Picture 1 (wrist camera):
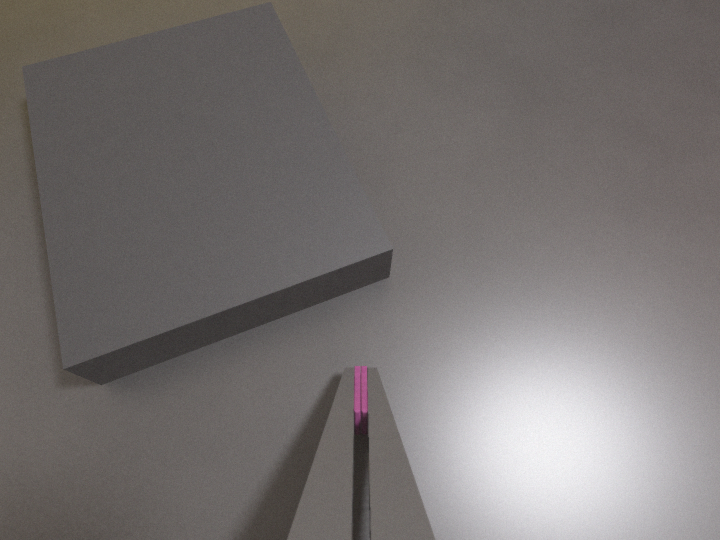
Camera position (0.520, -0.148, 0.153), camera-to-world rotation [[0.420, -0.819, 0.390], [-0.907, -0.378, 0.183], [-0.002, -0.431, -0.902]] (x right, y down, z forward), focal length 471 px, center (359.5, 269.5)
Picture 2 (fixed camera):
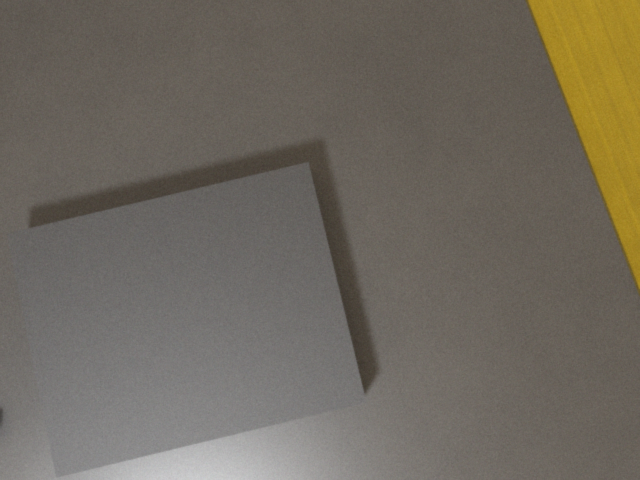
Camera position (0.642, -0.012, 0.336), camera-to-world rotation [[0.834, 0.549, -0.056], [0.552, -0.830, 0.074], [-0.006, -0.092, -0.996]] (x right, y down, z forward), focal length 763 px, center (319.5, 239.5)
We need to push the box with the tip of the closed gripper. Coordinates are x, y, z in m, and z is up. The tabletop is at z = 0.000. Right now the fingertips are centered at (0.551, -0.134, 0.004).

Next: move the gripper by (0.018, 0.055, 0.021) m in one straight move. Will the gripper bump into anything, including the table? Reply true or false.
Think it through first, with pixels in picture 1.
Path of the gripper's tip: (360, 376) to (224, 235)
Height above the table: 0.004 m to 0.026 m
After 0.032 m, a finger hits the box at (275, 294).
Answer: true
